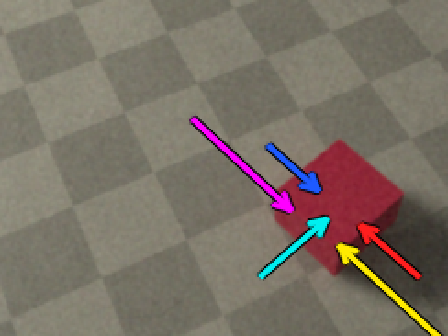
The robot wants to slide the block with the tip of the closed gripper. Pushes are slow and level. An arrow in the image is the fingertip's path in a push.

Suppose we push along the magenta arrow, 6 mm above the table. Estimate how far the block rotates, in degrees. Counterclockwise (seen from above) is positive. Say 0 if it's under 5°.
18
